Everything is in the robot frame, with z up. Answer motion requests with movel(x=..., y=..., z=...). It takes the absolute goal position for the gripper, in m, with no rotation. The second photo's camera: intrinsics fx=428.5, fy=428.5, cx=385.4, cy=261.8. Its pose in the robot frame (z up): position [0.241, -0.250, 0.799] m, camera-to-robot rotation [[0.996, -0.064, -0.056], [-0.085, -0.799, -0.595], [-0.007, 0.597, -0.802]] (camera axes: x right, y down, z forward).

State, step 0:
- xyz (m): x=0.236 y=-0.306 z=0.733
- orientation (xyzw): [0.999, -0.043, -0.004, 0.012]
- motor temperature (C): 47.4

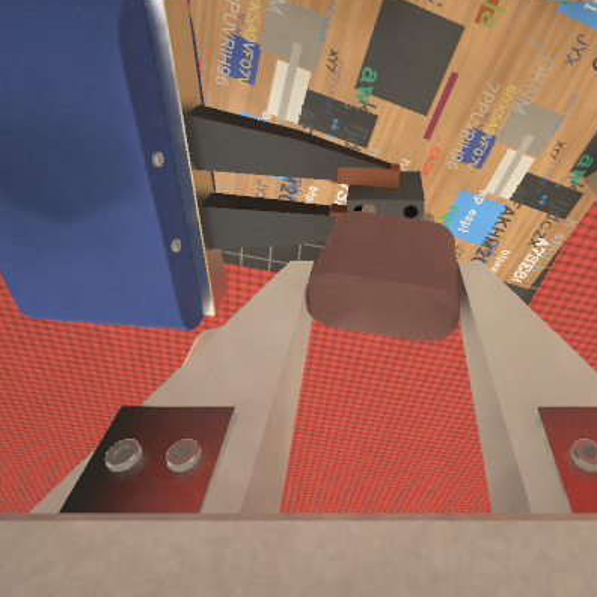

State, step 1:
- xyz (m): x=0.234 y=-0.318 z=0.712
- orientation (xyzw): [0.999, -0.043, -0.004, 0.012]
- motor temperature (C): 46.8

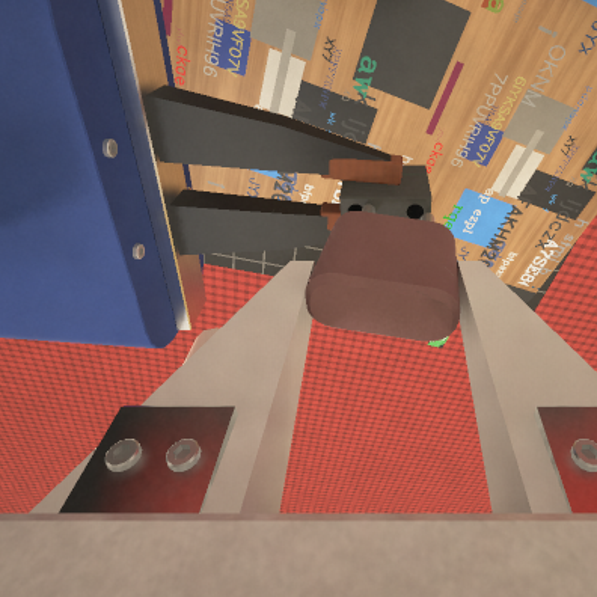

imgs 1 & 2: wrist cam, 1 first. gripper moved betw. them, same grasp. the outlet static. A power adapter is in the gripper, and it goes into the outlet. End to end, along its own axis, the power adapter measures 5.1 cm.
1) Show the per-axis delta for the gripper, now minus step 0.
x=-0.002 y=-0.012 z=-0.021

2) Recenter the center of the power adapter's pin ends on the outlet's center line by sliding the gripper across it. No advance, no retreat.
movel(x=0.230, y=-0.318, z=0.712)
